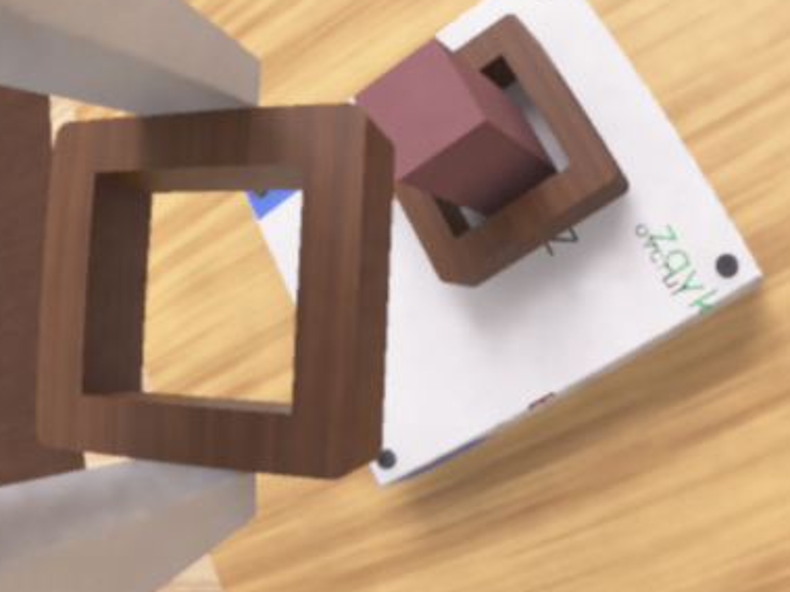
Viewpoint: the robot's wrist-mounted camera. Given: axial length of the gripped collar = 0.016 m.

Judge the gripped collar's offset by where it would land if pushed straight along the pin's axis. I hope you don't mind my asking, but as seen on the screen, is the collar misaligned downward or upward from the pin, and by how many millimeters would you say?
Downward, 36 mm
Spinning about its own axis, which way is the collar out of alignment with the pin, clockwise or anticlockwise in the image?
It's out clockwise.
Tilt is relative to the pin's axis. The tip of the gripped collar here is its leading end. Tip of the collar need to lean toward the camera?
Yes
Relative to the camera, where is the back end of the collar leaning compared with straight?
Toward the camera
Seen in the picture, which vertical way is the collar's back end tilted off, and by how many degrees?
Up, 6°
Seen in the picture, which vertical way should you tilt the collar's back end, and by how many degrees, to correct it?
Down, 6°
